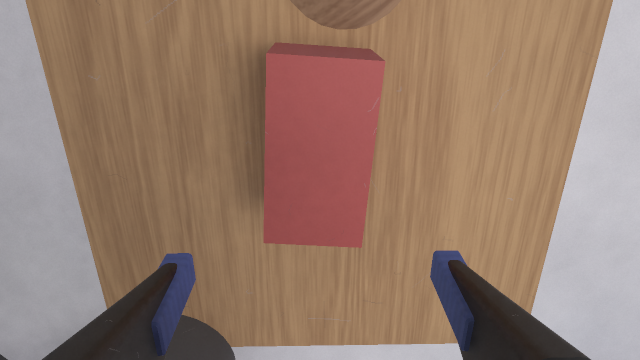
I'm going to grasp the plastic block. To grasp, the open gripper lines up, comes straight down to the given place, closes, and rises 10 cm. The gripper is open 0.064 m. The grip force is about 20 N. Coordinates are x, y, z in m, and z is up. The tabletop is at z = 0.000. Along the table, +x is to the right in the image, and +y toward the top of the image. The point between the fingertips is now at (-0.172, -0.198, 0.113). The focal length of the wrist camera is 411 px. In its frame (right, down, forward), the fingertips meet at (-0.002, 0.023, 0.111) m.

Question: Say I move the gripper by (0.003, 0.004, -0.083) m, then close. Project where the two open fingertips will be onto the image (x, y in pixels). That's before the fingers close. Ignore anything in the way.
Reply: (247, 150) and (389, 149)

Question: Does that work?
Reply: Yes

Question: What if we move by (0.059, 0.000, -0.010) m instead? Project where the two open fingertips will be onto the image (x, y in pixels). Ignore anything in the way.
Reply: (403, 243) and (617, 241)

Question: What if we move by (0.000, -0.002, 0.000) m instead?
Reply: (195, 273) and (430, 270)

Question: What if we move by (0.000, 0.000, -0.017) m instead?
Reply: (209, 233) and (416, 231)

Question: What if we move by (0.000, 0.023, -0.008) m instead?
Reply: (191, 179) and (432, 177)

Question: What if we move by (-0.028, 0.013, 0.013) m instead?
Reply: (48, 253) and (330, 250)

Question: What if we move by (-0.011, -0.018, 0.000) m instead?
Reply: (162, 319) and (385, 316)
